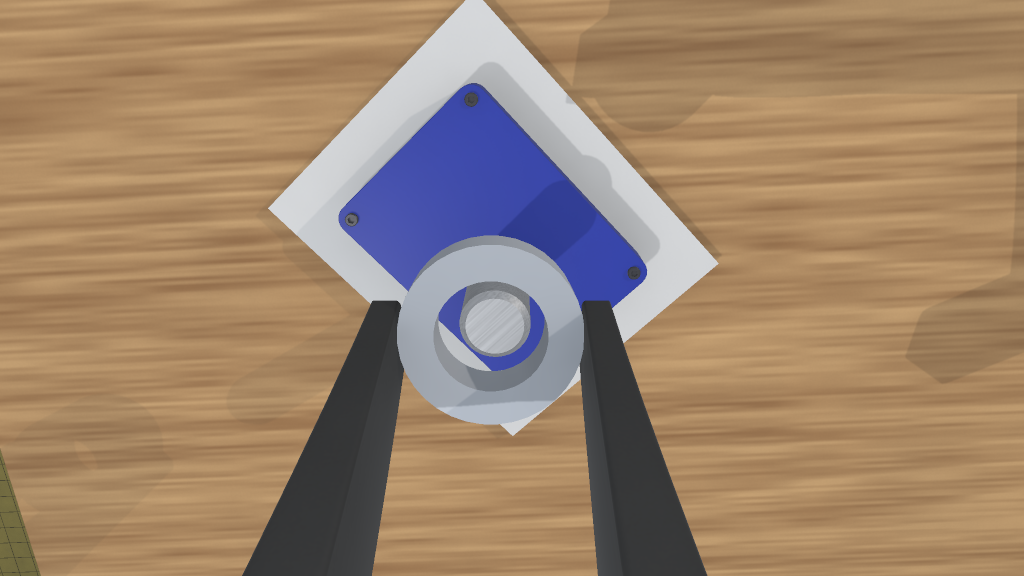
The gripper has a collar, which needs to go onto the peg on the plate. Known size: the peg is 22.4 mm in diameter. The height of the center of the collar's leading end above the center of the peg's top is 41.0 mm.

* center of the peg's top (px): [494, 326]
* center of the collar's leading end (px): [491, 321]
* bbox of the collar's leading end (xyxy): [405, 235, 577, 401]
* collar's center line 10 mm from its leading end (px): [491, 332]
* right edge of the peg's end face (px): [524, 329]
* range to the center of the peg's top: 21.6 cm
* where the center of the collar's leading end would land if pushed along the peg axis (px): [496, 272]
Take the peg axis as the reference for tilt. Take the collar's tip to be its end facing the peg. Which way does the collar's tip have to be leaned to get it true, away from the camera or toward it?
Toward
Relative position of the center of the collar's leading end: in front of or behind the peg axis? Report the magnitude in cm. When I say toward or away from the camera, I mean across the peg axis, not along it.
1.7 cm in front
